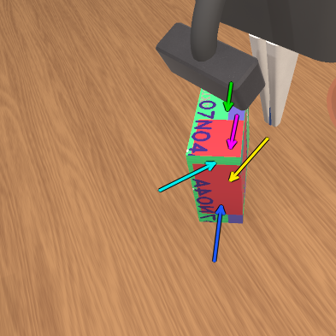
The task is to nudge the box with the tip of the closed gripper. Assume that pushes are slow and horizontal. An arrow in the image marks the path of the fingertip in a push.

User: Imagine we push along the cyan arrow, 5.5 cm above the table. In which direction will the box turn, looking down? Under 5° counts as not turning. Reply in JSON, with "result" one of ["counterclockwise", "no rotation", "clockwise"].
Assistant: {"result": "counterclockwise"}
